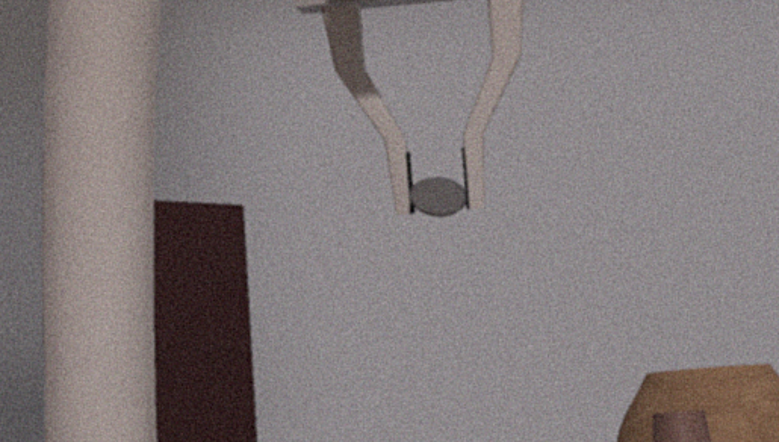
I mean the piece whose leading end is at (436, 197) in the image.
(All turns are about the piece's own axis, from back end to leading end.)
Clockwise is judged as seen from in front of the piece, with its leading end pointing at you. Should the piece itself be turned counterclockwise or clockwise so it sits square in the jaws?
counterclockwise

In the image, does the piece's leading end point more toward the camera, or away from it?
toward
